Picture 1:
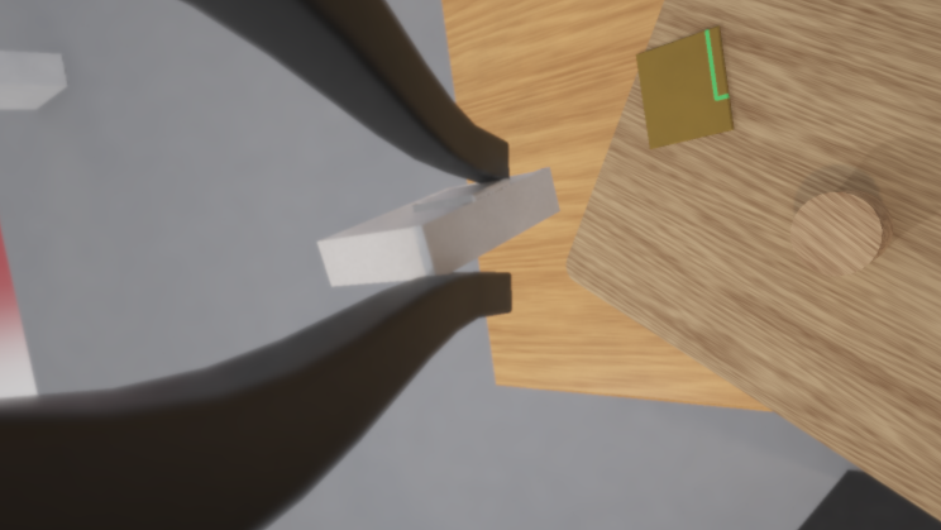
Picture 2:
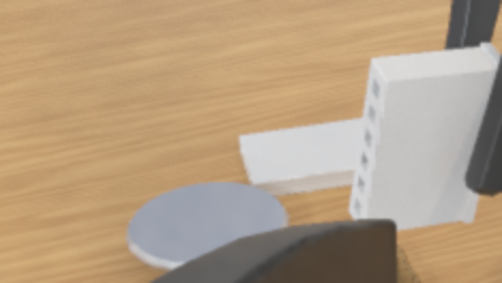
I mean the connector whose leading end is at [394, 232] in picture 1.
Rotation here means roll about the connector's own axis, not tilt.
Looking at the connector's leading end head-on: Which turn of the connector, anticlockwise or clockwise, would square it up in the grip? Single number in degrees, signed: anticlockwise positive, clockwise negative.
19.2
